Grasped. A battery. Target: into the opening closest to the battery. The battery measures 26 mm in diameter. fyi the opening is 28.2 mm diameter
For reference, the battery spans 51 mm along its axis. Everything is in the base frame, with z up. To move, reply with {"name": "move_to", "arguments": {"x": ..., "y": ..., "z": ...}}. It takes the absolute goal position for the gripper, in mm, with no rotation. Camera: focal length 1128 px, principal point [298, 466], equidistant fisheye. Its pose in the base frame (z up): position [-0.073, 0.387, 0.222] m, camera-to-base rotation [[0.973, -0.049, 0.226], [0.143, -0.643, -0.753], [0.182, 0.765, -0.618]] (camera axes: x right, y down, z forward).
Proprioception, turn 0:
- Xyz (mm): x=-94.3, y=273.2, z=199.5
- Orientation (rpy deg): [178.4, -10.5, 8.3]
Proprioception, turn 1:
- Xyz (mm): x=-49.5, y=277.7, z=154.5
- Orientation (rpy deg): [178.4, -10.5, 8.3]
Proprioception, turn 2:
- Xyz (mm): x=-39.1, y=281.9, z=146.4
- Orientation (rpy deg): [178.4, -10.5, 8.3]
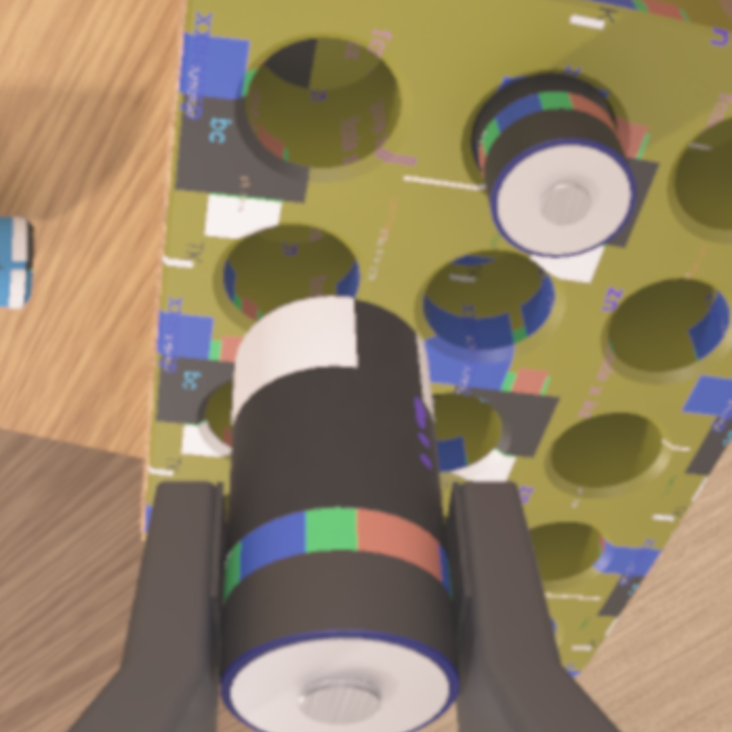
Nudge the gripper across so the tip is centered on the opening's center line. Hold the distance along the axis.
{"name": "move_to", "arguments": {"x": -39.0, "y": 281.9, "z": 146.4}}

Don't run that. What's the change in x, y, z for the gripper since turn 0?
x=55.2, y=8.7, z=-53.1

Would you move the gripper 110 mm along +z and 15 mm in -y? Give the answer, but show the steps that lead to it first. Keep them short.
Now at x=-39.1, y=281.9, z=146.4
Move by x=0.0, y=-15.0, z=110.0
x: -39.1 + 0.0 = -39.1
y: 281.9 - 15.0 = 266.9
z: 146.4 + 110.0 = 256.4
Answer: {"name": "move_to", "arguments": {"x": -39.1, "y": 266.9, "z": 256.4}}
